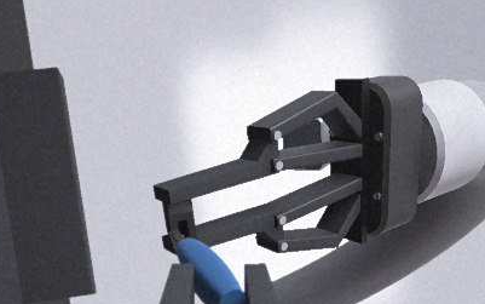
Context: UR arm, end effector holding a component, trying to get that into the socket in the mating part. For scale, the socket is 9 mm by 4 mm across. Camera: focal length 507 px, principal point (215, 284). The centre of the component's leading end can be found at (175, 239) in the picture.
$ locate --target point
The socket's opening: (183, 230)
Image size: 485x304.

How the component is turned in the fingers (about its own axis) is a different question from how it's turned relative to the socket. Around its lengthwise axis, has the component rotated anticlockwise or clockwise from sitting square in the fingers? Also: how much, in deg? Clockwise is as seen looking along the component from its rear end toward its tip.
19° anticlockwise
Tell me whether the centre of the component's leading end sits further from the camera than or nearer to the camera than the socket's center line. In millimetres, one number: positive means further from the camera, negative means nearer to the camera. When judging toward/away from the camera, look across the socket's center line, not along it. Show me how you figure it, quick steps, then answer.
Tip at (175, 239), socket at (183, 230)
Gap along the axis ≈ 22.7 mm
Pushed straight in, it lands at (171, 222)
Its miss has a component of 10.8 px nearer to the camera
Scale that way ≈ 2.12 px/mm
Offset = 10.8 / 2.12 = 5.1 mm
Answer: -5.1
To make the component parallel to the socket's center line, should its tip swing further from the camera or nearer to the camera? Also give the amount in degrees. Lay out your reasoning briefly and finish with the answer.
Tip at (175, 239)
50 mm back along its center line: (210, 279)
If it were straight, that would be at (189, 292)
The difference has a component of 5.5 px nearer to the camera
At about 2.82 px/mm, that's 5.5 / 2.82 = 2.0 mm
Its rear end leans asin(2.0 / 50) = 2° that way, so its tip points further from the camera
Answer: 2° nearer
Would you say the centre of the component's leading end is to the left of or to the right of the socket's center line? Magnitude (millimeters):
4.1 mm left
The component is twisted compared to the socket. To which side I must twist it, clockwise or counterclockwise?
Clockwise
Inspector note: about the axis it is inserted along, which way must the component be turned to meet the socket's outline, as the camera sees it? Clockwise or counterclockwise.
clockwise
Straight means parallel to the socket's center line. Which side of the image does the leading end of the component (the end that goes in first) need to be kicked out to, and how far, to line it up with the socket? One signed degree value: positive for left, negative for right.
-9°
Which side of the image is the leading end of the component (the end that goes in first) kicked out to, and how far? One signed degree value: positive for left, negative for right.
9°
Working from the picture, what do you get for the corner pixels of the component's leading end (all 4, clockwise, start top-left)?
(168, 232), (176, 228), (183, 246), (175, 250)
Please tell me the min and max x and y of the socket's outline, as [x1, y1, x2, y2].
[177, 220, 189, 240]
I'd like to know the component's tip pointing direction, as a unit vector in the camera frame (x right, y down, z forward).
[-0.29, -0.33, 0.90]
